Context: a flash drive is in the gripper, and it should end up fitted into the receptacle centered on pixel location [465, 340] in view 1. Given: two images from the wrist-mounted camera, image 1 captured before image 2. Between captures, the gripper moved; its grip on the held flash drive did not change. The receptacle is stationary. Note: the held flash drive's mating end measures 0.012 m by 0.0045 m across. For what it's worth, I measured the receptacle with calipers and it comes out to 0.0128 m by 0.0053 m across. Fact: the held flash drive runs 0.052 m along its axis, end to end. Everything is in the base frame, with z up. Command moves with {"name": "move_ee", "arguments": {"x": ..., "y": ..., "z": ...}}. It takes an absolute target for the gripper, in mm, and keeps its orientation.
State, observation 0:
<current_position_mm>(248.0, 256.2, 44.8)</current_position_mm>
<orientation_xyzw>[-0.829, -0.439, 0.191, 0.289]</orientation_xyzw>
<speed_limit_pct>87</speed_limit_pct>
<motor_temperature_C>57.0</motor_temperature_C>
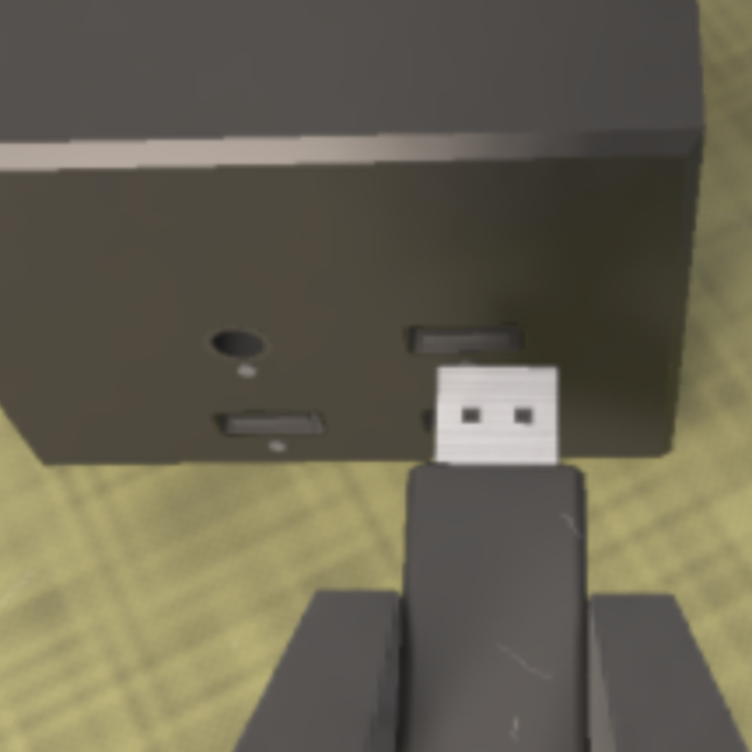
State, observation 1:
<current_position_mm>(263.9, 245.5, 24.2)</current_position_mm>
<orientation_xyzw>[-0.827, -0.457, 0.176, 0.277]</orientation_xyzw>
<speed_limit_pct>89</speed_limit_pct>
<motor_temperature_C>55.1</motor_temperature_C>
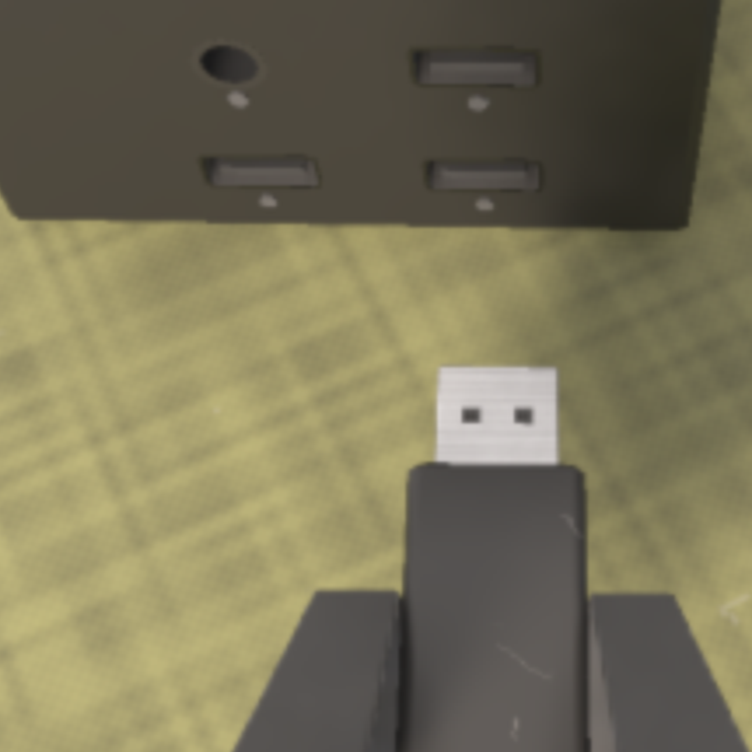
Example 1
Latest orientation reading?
[-0.827, -0.457, 0.176, 0.277]
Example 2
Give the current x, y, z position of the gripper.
(263.9, 245.5, 24.2)
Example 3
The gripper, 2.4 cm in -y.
{"name": "move_ee", "arguments": {"x": 263.9, "y": 221.5, "z": 24.2}}
